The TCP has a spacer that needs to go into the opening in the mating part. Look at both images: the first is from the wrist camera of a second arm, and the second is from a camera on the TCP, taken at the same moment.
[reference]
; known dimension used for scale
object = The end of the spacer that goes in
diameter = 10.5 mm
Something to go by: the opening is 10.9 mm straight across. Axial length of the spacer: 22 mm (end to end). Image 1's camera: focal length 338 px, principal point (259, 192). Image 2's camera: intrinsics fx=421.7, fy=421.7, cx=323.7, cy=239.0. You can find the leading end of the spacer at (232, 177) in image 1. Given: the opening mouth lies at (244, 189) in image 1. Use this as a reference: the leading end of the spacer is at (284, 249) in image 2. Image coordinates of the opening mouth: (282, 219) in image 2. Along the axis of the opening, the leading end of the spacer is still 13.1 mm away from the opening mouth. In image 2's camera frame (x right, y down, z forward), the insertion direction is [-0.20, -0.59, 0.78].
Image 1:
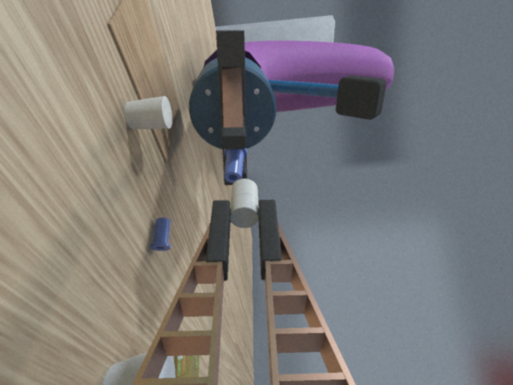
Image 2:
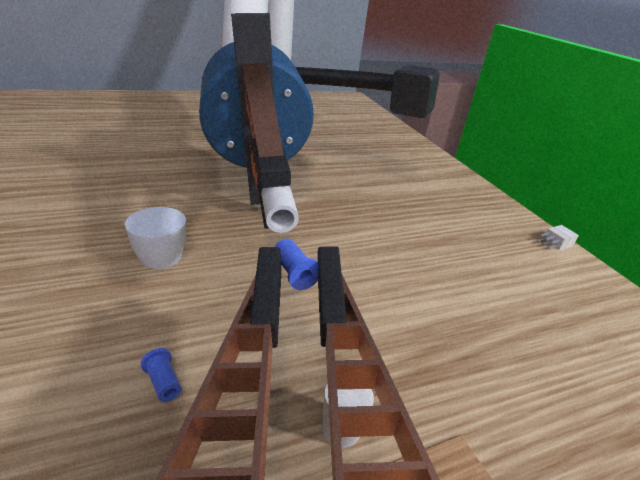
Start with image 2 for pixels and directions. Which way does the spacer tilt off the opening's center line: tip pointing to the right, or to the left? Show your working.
Tip at (284, 249)
20 mm back along its center line: (303, 273)
If it were straight, that would be at (291, 278)
The difference has a component of 13.7 px to the right
At about 2.47 px/mm, that's 13.7 / 2.47 = 5.5 mm
Its back end leans asin(5.5 / 20) = 16° that way, so its tip points to the left
So: Left

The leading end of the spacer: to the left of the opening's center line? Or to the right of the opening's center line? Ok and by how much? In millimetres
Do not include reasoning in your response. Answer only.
2.0 mm left

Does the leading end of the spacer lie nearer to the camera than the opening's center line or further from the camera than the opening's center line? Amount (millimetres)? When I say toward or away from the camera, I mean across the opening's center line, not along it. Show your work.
Image 2: tip at (284, 249), opening at (282, 219)
Image 1: tip at (232, 177), opening at (244, 189)
Let g be the gap along the axis, d the offset away from image 2's camera, and s the offset to the right in image 2
s ≈ -2.0 mm
In image 2 it looks 13.0 mm out along the axis: 0.56 g + 0.83 d + 0.01 s = 13.0
In image 1 it looks -7.0 mm across the axis (right is positive): -0.99 d + 0.12 s = -7.0
Solving: g = 13.1 mm, d = 6.8 mm
So: 6.8 mm further
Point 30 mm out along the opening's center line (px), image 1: (244, 160)
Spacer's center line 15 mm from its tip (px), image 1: (234, 158)
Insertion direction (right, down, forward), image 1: [0.03, 0.62, -0.78]
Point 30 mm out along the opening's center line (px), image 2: (292, 260)
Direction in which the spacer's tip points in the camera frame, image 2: [-0.46, -0.48, 0.75]
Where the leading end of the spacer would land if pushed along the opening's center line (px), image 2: (280, 232)
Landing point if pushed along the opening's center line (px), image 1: (232, 191)

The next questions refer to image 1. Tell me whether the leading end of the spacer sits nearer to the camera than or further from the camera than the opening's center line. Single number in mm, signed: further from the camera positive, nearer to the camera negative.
1.4

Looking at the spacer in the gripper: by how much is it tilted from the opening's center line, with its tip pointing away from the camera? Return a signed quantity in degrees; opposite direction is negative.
16

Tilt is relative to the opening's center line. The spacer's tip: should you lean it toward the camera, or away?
toward
